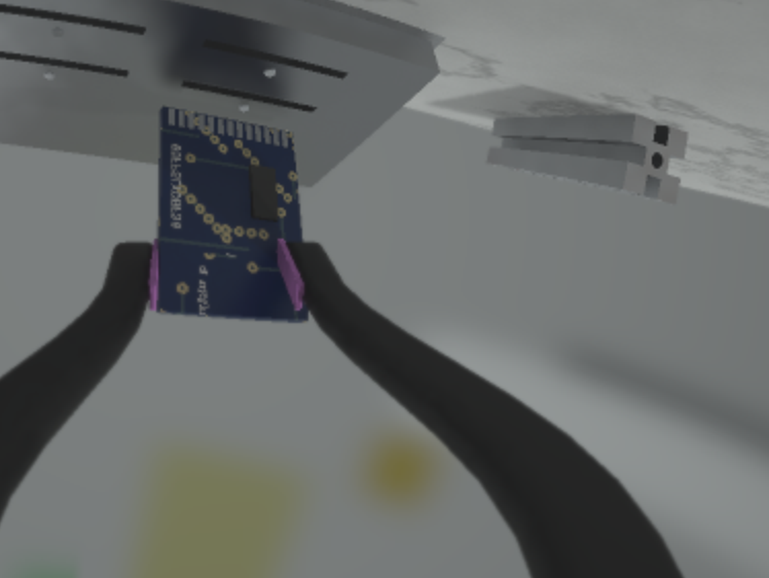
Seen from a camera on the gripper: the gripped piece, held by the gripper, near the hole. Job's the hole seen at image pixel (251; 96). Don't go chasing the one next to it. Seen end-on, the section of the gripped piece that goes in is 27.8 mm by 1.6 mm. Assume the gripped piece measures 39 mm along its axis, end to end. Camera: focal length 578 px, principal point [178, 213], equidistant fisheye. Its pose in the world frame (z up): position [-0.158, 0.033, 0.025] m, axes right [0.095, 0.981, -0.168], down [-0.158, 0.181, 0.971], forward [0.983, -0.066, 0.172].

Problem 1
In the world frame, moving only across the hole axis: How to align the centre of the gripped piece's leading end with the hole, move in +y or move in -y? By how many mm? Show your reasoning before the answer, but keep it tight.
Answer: Move right ≈ 4.8 mm, along [-0.01, 0.97, -0.23]
Move away from the camera ≈ -3.1 mm, along [0.84, 0.14, 0.52]
y: 4.8 × 0.97 + -3.1 × 0.14 = 4.2 mm
Final answer: +y, 4.2 mm
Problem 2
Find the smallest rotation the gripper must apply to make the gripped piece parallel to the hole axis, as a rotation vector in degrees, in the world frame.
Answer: [0, 0, 0]
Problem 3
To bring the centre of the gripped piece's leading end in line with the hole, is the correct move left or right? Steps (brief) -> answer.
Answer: Leading end at [228, 120], hole at [251, 96]
Gap along the axis ≈ 3.2 mm
Pushed straight in, it lands at [227, 107]
Its miss has a component of 24.3 px left
Scale that way ≈ 5.08 px/mm
Offset = 24.3 / 5.08 = 4.8 mm
Final answer: Right
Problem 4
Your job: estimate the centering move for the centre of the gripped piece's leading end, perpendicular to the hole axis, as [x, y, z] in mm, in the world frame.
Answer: [-2.7, 4.2, -2.7]
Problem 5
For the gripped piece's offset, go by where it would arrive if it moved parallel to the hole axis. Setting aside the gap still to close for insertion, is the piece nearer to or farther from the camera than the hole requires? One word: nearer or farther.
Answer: farther
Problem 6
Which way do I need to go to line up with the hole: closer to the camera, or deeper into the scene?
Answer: Closer to the camera.
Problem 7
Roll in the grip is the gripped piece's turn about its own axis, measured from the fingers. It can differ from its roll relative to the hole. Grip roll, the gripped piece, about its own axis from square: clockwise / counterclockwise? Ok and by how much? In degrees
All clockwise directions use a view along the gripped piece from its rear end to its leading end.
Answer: Clockwise, 19°
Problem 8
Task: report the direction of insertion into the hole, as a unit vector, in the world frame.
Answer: [0.54, -0.19, -0.82]
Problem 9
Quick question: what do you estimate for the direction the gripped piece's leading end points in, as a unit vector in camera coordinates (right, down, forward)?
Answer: [0.00, -0.92, 0.40]
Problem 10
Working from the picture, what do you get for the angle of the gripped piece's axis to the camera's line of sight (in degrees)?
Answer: 57°
